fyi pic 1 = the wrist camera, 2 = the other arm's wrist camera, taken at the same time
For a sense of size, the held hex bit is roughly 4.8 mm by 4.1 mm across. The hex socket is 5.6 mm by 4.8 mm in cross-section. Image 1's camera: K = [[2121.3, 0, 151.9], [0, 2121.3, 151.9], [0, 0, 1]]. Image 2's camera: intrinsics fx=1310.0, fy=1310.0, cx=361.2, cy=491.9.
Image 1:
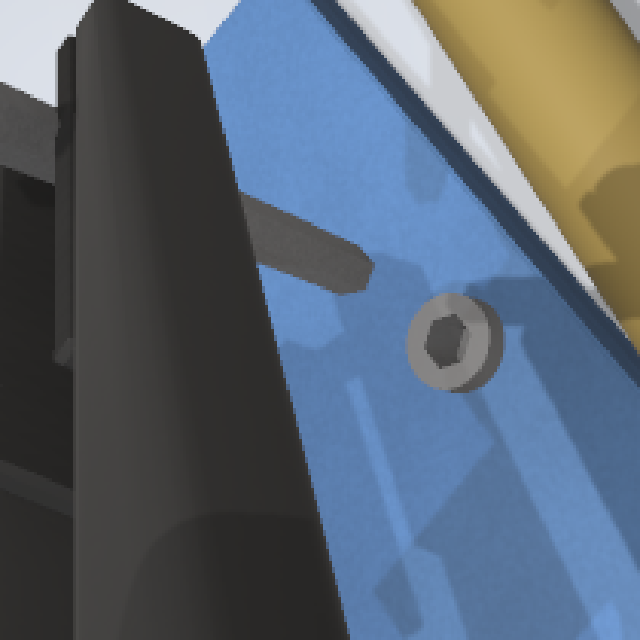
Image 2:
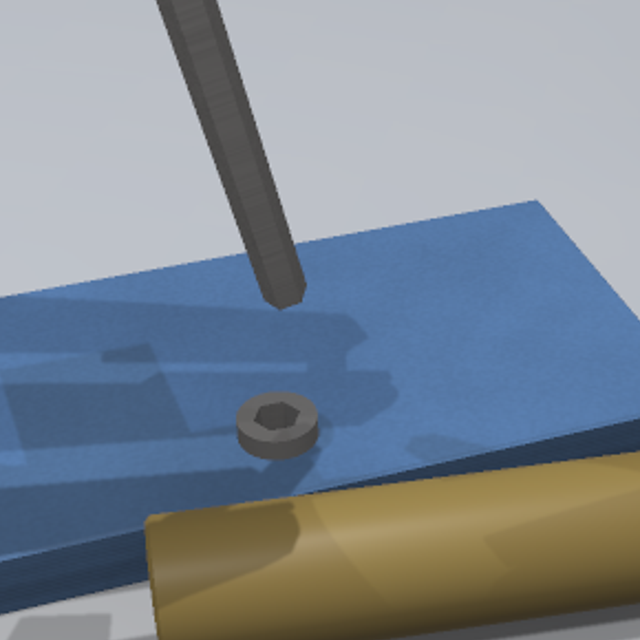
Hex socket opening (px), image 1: x=447, y=340
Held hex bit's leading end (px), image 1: x=350, y=270
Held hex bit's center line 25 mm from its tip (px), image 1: x=245, y=226
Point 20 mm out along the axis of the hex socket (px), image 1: x=322, y=308
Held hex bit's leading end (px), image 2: x=286, y=294
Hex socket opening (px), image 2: x=276, y=416
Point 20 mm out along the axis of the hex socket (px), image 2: x=264, y=267
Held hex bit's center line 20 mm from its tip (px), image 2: x=236, y=148
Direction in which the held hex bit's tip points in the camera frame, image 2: [0.18, 0.55, 0.82]
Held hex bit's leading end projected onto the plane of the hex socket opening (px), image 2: x=295, y=433
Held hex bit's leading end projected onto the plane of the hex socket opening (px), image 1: x=465, y=303
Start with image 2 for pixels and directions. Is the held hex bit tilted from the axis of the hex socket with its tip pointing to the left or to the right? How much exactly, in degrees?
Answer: 11° right
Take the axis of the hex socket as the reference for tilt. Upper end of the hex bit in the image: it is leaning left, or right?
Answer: left
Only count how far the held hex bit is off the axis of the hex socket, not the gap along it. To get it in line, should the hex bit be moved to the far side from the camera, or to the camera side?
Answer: To the far side from the camera, 3.5 mm.
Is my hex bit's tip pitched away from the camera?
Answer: Yes.
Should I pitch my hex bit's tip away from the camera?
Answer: No.
